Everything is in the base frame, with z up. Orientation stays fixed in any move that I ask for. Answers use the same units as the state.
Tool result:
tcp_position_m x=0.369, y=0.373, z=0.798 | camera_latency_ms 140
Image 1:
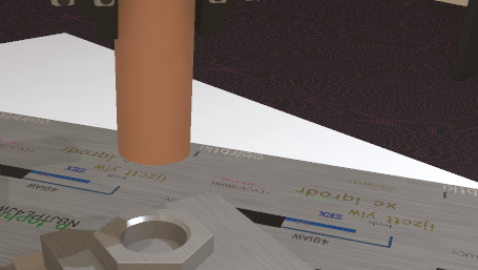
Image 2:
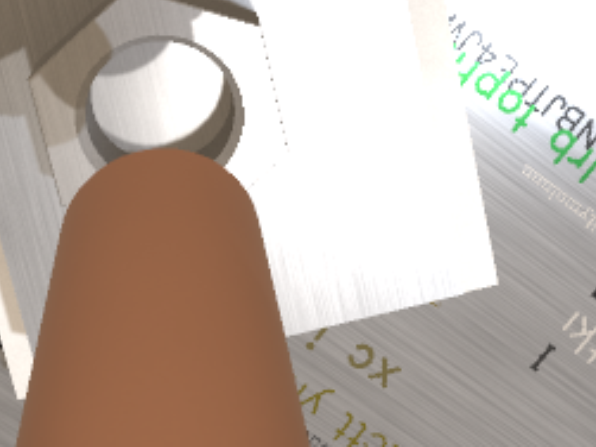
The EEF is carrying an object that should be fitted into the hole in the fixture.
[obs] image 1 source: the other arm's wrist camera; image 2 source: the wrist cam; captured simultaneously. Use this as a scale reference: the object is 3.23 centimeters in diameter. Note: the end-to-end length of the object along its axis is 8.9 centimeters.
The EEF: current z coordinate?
0.798

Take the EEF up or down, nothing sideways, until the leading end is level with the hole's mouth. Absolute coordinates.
x=0.369, y=0.373, z=0.753

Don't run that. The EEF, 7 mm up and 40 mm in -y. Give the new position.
x=0.369, y=0.333, z=0.805
